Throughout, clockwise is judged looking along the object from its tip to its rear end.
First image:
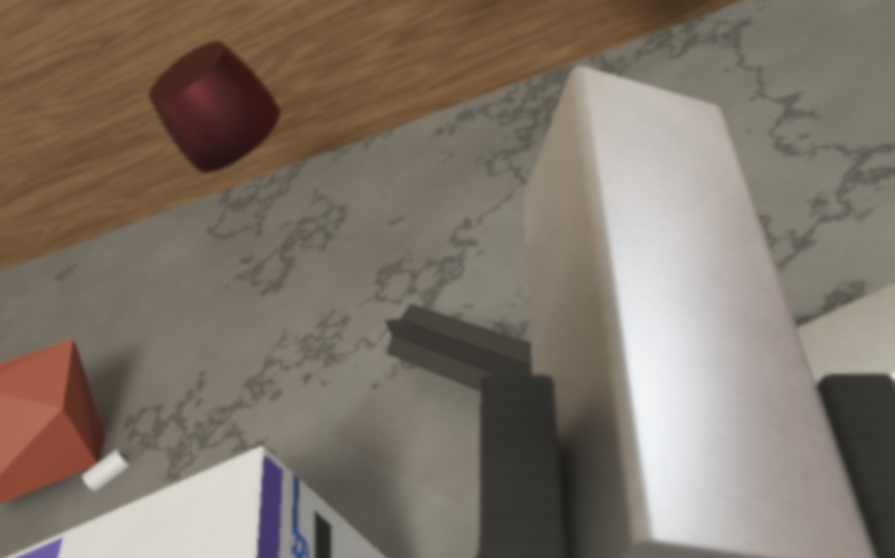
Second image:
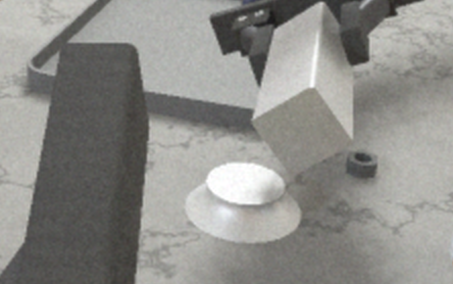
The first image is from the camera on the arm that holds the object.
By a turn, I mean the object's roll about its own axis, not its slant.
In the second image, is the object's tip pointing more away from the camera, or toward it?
toward
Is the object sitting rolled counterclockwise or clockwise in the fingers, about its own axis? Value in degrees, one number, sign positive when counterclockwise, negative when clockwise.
+16
